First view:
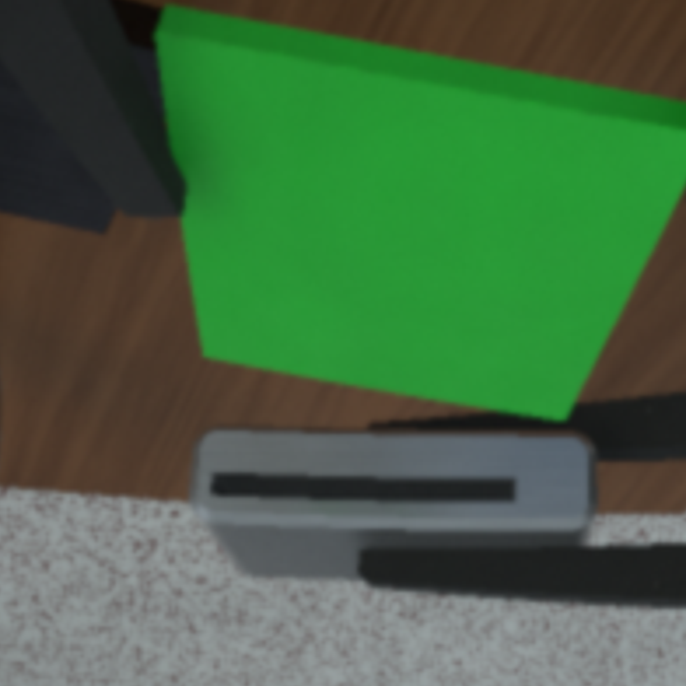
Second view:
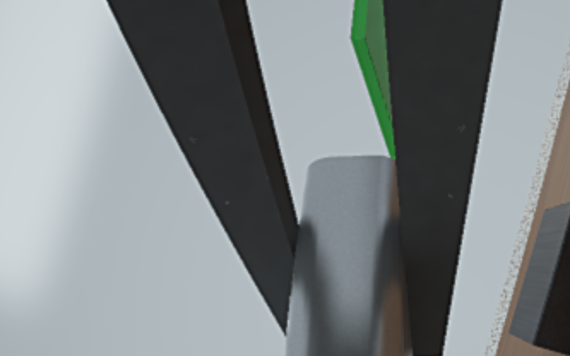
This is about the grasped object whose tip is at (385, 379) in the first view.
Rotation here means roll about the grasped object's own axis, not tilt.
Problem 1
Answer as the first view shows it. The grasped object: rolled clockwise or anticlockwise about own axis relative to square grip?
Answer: Clockwise

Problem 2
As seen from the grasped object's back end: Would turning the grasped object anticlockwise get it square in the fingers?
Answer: Yes

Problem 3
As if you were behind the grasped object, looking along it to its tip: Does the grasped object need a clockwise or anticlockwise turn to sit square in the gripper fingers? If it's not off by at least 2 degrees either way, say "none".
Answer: Anticlockwise

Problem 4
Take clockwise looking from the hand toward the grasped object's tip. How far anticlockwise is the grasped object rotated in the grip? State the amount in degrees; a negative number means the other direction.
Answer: -7.2
